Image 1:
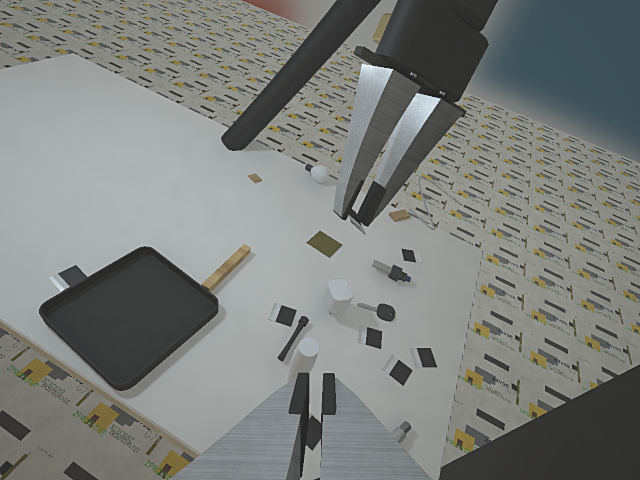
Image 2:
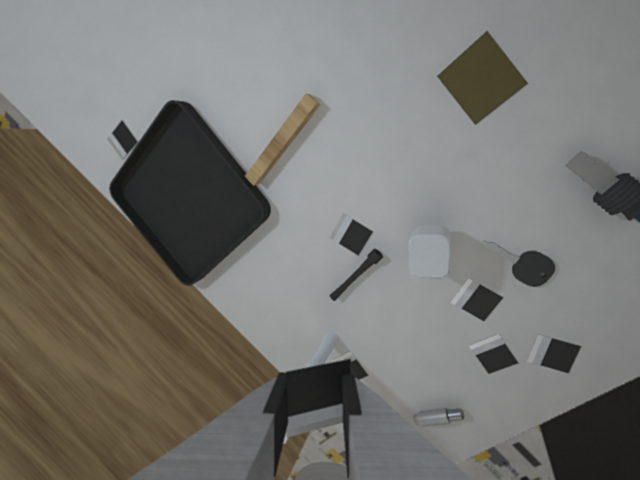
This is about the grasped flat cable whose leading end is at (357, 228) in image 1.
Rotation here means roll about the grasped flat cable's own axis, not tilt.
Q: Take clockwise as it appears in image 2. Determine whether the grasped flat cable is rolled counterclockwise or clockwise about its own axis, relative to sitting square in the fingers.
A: counterclockwise
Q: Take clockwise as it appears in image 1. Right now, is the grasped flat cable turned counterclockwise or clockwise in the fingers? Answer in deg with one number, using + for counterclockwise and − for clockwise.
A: -21
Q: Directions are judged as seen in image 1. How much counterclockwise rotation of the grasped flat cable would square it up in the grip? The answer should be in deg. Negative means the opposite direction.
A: 21
